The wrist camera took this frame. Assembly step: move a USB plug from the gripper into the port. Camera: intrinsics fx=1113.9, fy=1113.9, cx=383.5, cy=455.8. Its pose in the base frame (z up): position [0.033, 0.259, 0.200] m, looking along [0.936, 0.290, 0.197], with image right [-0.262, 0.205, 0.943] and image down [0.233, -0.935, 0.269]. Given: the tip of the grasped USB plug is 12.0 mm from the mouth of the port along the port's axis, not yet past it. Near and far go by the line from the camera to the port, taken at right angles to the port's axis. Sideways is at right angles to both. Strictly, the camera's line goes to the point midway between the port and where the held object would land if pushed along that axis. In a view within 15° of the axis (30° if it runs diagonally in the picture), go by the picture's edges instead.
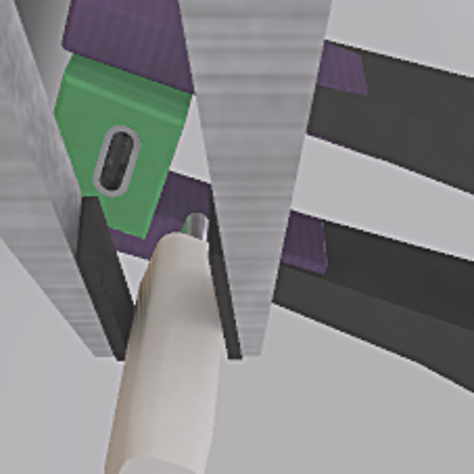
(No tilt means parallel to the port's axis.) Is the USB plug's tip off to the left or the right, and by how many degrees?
The left, 2.4°
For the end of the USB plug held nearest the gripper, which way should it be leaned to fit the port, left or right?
left
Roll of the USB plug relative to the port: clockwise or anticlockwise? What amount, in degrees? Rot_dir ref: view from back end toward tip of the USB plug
clockwise, 3.3 degrees
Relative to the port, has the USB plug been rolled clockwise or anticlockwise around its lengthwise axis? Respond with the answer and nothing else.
clockwise
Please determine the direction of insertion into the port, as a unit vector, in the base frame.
[0.53, 0.84, -0.05]
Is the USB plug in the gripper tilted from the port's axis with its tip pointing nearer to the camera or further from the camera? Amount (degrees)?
nearer, 1.8 degrees
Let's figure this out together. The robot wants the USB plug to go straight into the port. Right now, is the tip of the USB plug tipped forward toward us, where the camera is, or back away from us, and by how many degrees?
Forward toward us, 1.8 degrees.
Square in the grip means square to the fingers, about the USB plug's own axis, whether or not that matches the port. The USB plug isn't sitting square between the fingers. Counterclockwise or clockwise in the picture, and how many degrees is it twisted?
Clockwise, 26.2°
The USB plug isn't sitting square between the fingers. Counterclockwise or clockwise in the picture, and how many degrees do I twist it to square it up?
Counterclockwise, 26.2°
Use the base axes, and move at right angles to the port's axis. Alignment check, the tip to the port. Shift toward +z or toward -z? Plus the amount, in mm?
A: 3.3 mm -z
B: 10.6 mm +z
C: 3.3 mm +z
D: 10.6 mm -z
D
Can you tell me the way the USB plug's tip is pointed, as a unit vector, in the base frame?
[0.50, 0.86, -0.09]
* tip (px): (188, 239)
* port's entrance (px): (116, 161)
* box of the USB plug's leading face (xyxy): [170, 211, 208, 266]
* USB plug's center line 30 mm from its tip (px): (163, 411)
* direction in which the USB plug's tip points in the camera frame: [-0.04, -0.71, 0.70]
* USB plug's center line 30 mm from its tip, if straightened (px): (153, 401)
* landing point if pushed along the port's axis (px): (199, 188)
